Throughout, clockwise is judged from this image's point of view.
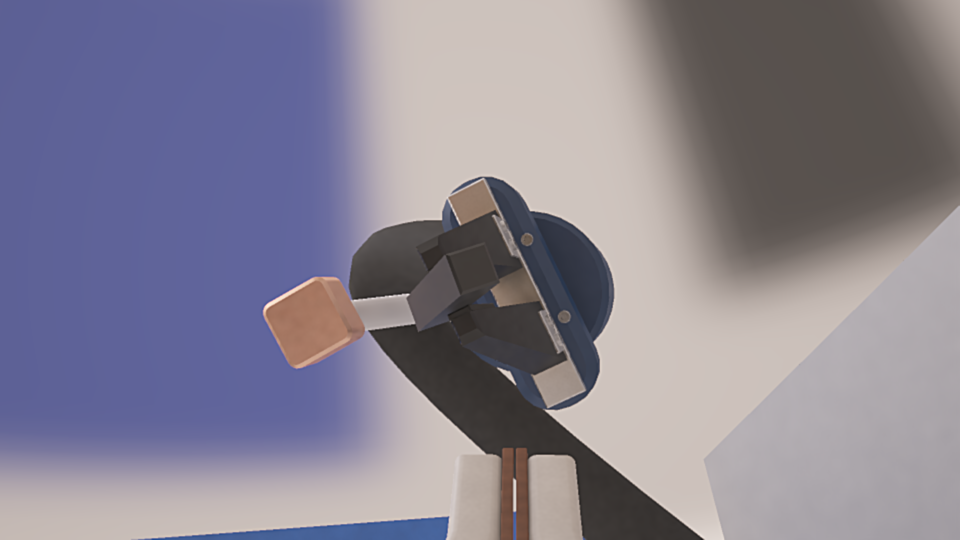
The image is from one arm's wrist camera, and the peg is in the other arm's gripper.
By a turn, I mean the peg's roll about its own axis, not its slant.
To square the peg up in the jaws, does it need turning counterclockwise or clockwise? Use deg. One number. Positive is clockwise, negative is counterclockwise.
-5
